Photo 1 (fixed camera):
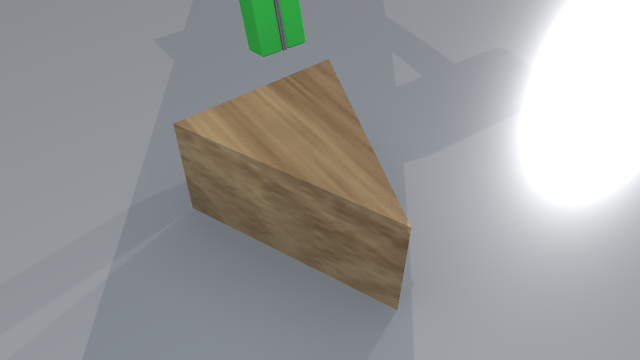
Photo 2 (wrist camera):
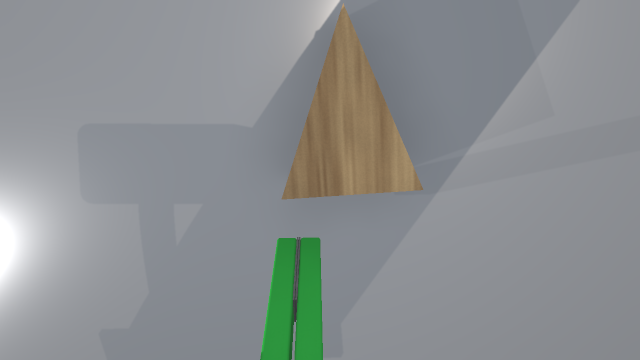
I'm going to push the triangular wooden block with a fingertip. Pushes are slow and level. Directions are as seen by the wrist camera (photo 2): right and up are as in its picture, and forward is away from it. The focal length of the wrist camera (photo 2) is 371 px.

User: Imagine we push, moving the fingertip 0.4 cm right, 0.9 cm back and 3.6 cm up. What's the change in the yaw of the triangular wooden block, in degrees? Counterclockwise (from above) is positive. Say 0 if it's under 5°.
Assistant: -11

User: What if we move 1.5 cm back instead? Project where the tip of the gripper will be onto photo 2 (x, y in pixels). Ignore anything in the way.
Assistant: (297, 253)
